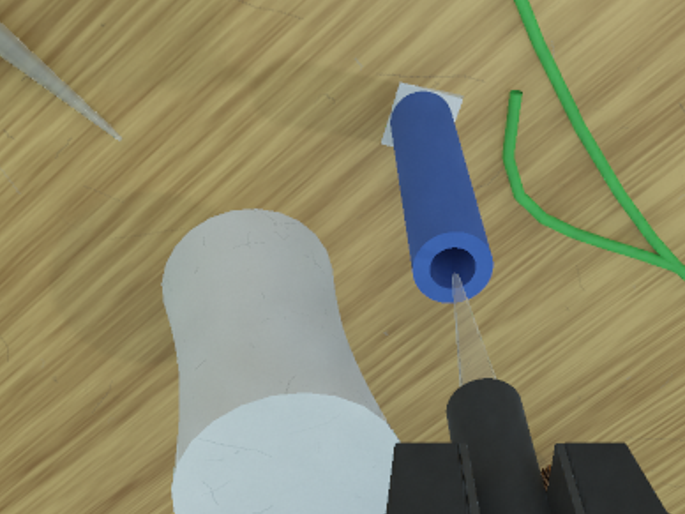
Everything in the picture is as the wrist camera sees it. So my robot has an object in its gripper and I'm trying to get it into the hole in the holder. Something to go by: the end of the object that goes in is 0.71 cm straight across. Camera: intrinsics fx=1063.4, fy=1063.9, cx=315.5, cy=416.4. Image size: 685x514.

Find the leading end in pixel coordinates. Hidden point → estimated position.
x=455, y=276
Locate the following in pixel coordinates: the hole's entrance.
x=452, y=268
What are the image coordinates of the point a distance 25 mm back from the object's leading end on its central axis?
x=470, y=345
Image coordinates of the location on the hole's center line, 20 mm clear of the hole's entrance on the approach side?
x=463, y=319
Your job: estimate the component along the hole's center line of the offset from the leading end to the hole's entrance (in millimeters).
6 mm
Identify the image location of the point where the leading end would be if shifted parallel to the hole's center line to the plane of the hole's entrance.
x=451, y=260
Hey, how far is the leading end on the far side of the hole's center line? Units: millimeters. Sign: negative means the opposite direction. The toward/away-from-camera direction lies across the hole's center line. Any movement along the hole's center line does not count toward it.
-2
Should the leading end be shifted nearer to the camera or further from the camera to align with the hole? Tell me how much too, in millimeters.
Further, 2 mm
